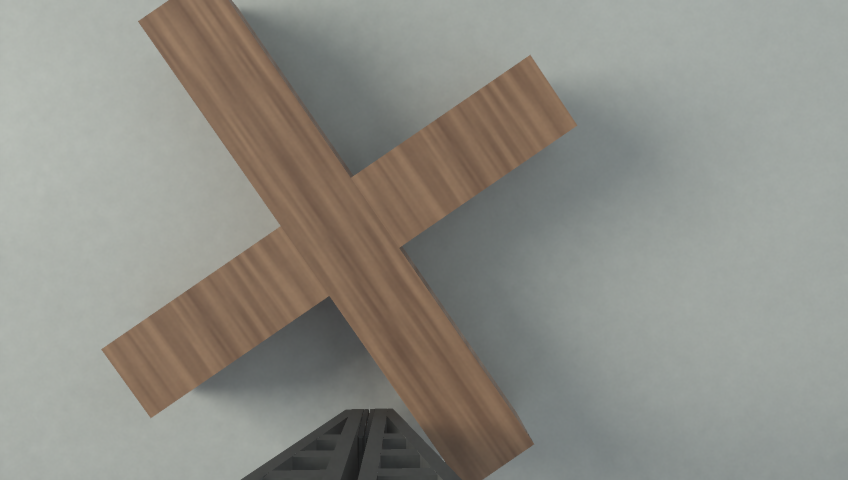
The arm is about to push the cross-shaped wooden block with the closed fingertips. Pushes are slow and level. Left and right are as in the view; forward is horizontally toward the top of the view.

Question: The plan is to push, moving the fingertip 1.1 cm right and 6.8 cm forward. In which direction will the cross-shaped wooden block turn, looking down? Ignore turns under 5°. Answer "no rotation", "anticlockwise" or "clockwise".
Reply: anticlockwise

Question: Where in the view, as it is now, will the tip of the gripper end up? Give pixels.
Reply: (412, 155)

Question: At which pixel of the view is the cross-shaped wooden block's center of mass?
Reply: (345, 235)

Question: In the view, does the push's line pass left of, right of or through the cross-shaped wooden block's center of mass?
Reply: Right of it
